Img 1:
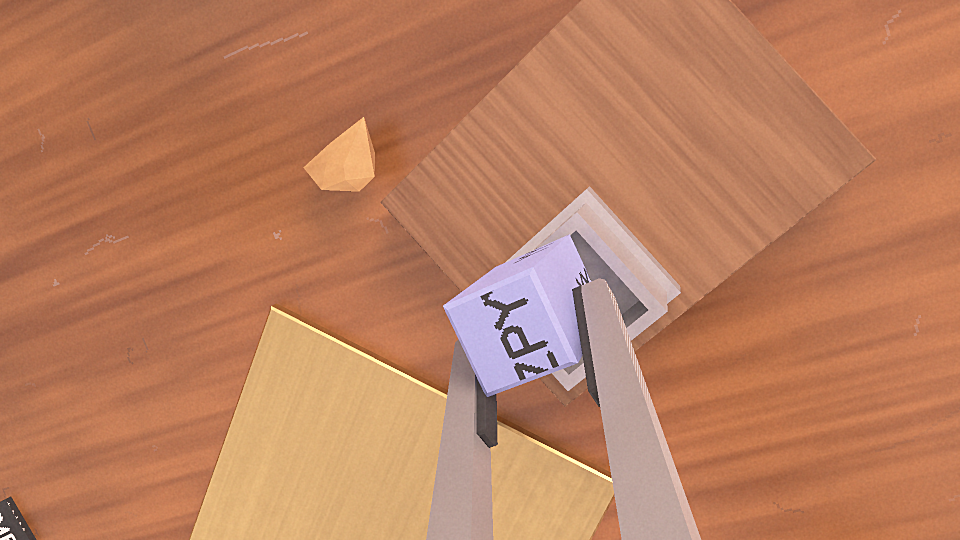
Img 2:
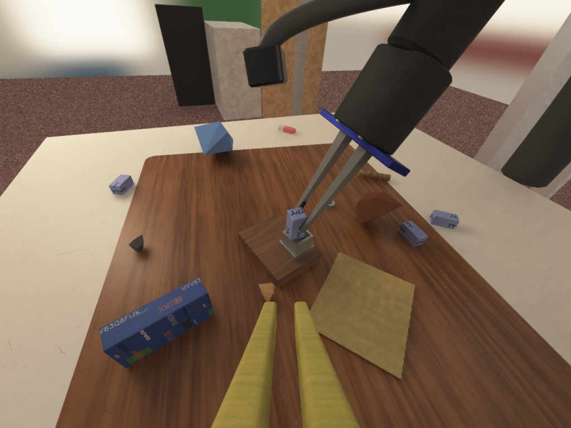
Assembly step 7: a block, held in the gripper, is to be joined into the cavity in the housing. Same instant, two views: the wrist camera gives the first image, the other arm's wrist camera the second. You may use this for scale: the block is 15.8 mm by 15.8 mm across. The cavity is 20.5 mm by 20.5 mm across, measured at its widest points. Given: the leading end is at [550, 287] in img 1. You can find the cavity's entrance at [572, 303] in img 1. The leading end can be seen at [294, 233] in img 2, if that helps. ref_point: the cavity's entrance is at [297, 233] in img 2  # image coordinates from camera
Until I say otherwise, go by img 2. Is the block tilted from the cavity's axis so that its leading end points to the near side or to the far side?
far side
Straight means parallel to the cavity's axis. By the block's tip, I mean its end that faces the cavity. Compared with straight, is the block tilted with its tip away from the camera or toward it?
It's tilted with its tip away from the camera.
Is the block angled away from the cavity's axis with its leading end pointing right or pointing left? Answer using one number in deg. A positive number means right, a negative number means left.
-0.7
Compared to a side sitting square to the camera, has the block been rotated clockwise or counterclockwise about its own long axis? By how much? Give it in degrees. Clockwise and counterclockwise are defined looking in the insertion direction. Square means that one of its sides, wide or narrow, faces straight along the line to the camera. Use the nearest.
counterclockwise, 27.8 degrees
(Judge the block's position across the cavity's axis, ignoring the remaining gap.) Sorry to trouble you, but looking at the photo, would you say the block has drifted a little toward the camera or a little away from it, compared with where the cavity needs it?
toward
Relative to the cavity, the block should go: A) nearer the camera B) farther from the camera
B
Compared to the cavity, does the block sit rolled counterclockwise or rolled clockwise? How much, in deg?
clockwise, 17.3 degrees
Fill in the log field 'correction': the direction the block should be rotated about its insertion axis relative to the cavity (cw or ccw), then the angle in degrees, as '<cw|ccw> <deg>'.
ccw 17.3
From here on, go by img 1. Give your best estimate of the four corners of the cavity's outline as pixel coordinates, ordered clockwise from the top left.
[499, 298], [576, 230], [648, 310], [568, 374]
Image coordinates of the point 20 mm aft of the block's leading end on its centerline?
[526, 314]
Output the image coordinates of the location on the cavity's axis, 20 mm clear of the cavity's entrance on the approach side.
[558, 332]
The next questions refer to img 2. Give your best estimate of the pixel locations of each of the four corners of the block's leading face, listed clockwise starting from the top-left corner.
[286, 230], [298, 227], [303, 236], [290, 239]
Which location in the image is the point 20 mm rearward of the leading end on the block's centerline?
[296, 221]
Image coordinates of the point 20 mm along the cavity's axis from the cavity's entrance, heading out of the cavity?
[299, 220]
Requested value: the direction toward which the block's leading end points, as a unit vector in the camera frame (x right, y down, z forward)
[-0.06, 0.70, 0.71]
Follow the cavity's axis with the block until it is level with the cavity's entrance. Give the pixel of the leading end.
[294, 235]
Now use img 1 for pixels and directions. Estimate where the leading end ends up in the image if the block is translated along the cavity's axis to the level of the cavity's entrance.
[553, 283]
